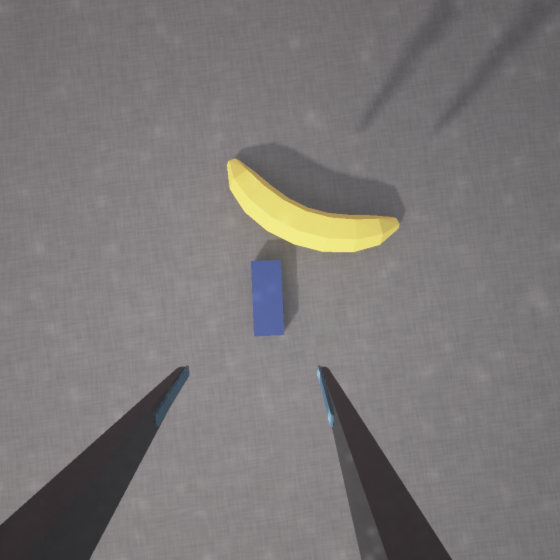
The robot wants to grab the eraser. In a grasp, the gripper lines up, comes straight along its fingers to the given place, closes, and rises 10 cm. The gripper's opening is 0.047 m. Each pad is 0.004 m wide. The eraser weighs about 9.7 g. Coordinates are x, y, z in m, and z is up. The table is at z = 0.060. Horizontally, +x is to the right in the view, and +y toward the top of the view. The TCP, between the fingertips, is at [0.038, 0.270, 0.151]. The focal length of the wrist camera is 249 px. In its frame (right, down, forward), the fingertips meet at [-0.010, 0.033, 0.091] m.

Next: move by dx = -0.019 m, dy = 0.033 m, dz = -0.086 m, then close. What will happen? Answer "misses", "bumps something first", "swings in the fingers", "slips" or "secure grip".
bumps something first

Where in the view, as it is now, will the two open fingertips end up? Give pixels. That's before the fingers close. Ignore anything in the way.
[208, 285] and [273, 285]

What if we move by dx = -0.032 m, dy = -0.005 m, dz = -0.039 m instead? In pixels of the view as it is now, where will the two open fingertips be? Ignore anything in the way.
[155, 356] and [245, 357]

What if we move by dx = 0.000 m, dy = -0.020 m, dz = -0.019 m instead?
[204, 403] and [311, 403]

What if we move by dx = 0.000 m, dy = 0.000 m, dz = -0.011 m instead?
[199, 361] and [313, 361]

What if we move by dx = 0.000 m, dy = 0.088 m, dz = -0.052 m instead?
[223, 191] and [303, 191]

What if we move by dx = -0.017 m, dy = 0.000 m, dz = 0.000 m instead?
[143, 370] and [271, 370]

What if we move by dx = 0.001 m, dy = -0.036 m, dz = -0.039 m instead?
[217, 416] and [308, 416]

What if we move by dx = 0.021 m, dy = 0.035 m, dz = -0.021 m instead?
[252, 278] and [355, 278]

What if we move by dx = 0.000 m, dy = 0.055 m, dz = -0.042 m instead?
[220, 243] and [306, 243]
